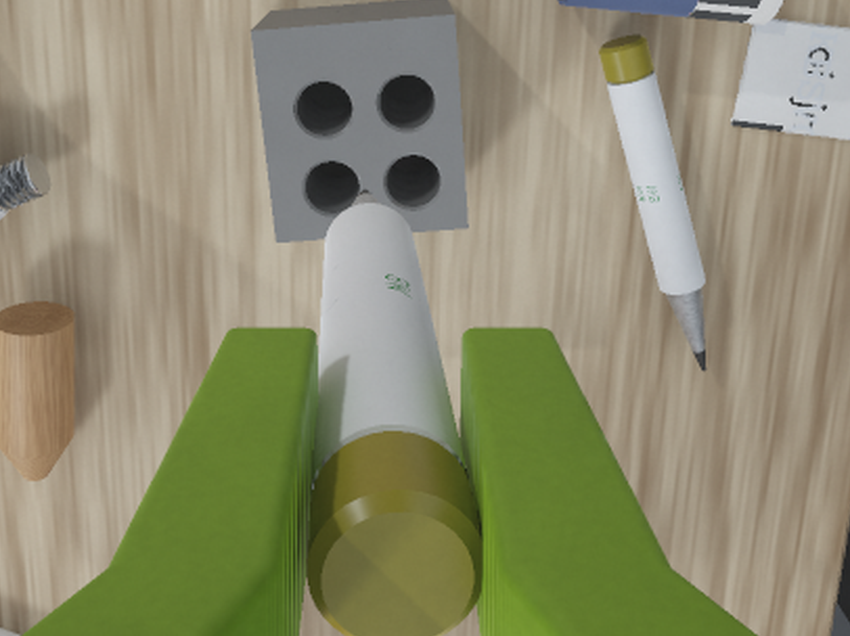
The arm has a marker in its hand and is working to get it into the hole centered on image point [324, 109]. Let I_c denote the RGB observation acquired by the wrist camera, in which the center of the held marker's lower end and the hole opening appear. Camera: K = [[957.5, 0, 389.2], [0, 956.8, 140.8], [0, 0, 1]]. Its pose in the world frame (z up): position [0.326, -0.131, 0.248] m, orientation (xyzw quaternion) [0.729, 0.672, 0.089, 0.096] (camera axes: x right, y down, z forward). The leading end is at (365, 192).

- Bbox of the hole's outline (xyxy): [296, 82, 352, 136]
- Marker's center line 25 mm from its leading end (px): (369, 240)
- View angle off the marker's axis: 15.6°
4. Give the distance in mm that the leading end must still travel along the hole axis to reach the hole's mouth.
Unclear when looking along the axis: about 49 to 72 mm. A look from the side would settle it.
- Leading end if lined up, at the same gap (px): (300, 193)
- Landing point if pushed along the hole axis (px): (371, 109)
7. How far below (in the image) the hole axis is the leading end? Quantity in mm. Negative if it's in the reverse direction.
0
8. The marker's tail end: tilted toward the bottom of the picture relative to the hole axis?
No
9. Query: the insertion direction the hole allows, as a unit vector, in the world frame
[0.00, 0.00, -1.00]
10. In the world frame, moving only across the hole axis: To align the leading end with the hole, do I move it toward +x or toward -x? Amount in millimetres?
-x, 1 mm
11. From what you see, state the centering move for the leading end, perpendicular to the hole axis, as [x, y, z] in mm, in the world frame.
[-0.8, -10.7, 0.0]
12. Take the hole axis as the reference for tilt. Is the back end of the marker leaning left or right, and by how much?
Right, 2.7°
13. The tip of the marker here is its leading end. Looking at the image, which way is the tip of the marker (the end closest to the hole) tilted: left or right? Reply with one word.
left
